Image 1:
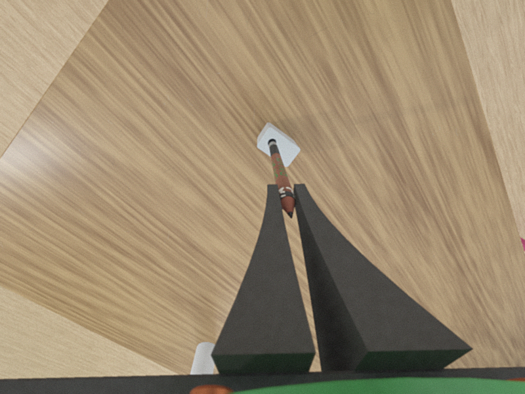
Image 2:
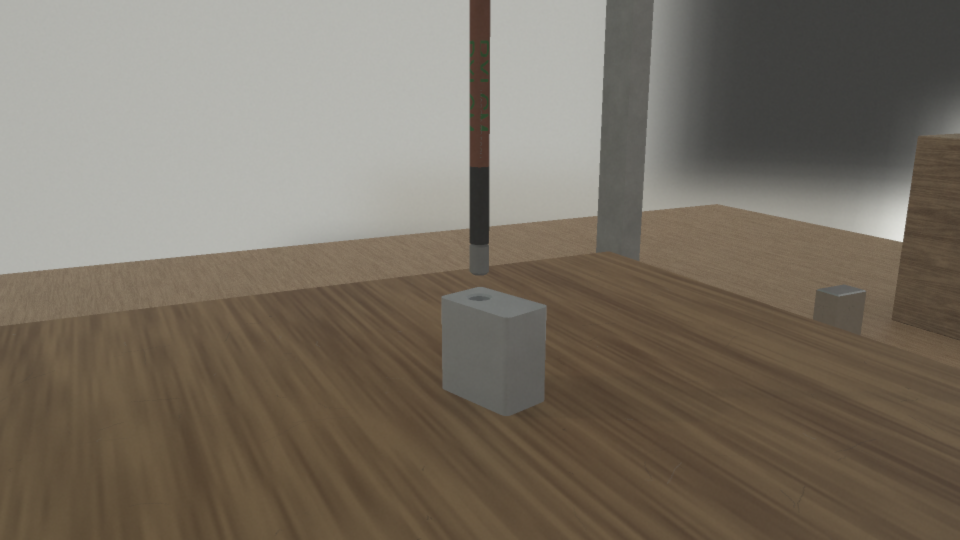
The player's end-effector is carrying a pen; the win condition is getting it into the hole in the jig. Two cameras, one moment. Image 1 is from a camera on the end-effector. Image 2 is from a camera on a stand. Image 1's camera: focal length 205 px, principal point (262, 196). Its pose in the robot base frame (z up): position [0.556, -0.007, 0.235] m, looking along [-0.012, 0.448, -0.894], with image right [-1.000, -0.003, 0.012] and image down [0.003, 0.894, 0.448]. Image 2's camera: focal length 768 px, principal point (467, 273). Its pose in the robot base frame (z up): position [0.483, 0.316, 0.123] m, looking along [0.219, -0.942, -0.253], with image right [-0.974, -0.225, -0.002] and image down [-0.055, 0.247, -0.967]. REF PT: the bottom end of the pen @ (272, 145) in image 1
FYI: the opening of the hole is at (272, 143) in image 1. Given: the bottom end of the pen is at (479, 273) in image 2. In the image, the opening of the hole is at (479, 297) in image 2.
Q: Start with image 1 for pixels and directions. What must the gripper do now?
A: It's lined up and straight, so push it straight in.
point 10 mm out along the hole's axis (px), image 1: (272, 145)
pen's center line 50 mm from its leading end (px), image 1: (276, 161)
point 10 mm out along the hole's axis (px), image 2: (479, 272)
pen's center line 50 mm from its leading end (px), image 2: (479, 143)
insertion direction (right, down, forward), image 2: [0.00, 0.97, 0.25]
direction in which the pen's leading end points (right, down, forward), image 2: [0.00, 0.97, 0.25]
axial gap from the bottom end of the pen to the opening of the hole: 0.0094 m
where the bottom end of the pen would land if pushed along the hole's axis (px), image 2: (479, 297)
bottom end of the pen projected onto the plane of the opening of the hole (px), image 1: (272, 143)
